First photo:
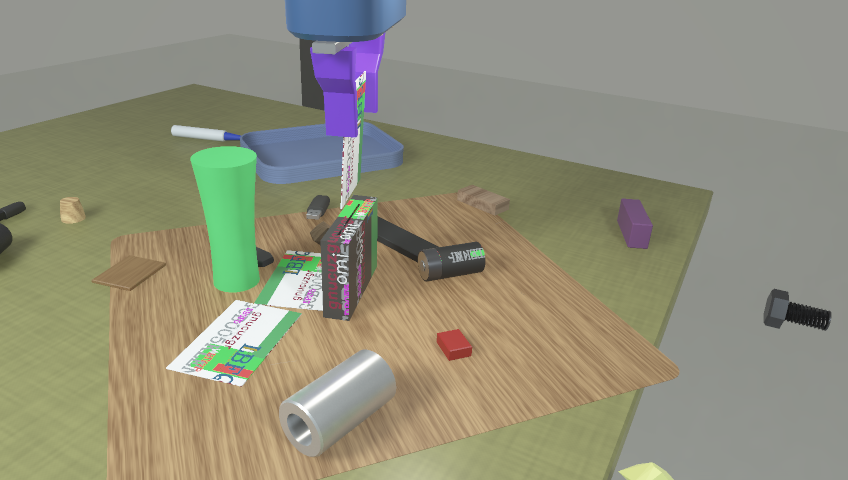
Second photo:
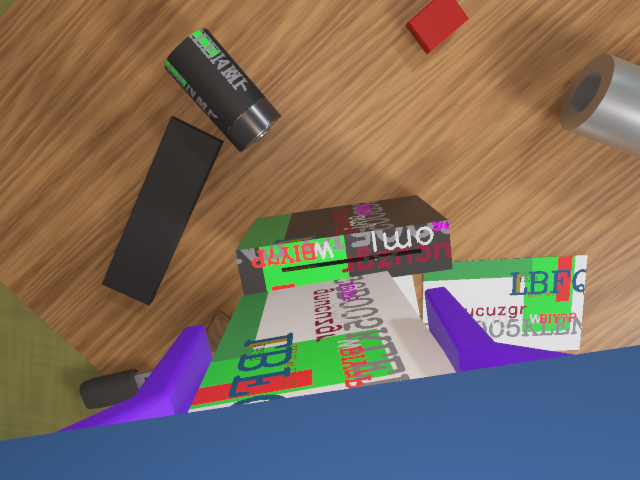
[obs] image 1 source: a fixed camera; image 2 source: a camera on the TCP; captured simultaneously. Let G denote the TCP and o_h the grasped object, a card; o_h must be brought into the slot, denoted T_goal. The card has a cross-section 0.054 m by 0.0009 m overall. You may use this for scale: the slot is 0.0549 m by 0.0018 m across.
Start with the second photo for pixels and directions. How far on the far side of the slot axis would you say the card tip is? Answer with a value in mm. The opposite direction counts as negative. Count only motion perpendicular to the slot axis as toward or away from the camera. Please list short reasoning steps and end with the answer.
The second photo: tip at (314, 284), slot at (351, 260)
The first photo: tip at (350, 193), slot at (349, 218)
Let g be the gap along the axis, d the offset away from the second photo's camera, and s the offset to the right in the second photo
s ≈ -14.5 mm
In the second photo it looks 5.8 mm out along the axis: 0.29 g + 0.95 d + 0.13 s = 5.8
In the first photo it looks 18.9 mm out along the axis: 0.9 g + 0.15 d - 0.4 s = 18.9
Solving: g = 13.9 mm, d = 3.8 mm
Answer: 3.8
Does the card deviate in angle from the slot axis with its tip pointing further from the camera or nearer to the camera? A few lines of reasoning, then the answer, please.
Tip at (314, 284)
50 mm back along its center line: (317, 334)
If it were straight, that would be at (311, 347)
The difference has a component of 11.7 px nearer to the camera
At about 3.49 px/mm, that's 11.7 / 3.49 = 3.4 mm
Its back end leans asin(3.4 / 50) = 4° that way, so its tip points further from the camera
Answer: Further
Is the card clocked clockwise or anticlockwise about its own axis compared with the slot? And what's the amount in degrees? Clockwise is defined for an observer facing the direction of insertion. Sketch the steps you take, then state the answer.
Across its tip, its midline runs from (245, 296) to (383, 272)
Matched to the slot, that would run from (245, 295) to (383, 274)
So it's rolled about 1° anticlockwise
Answer: 1° anticlockwise
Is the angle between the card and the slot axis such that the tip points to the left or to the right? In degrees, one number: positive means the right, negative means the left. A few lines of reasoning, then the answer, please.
Tip at (314, 284)
50 mm back along its center line: (317, 334)
If it were straight, that would be at (311, 347)
The difference has a component of 6.9 px to the right
At about 3.79 px/mm, that's 6.9 / 3.79 = 1.8 mm
Its back end leans asin(1.8 / 50) = 2° that way, so its tip points to the left
Answer: -2
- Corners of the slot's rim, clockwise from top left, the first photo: (358, 204), (360, 204), (339, 234), (337, 234)
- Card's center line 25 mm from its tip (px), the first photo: (352, 162)
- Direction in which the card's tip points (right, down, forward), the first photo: [-0.10, 0.86, 0.50]
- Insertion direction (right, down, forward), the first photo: [-0.04, 0.89, 0.46]
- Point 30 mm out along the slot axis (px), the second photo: (356, 286)
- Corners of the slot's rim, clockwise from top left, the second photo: (282, 267), (419, 248), (420, 252), (283, 272)
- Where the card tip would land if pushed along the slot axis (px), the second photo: (314, 272)
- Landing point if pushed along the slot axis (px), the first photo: (351, 210)
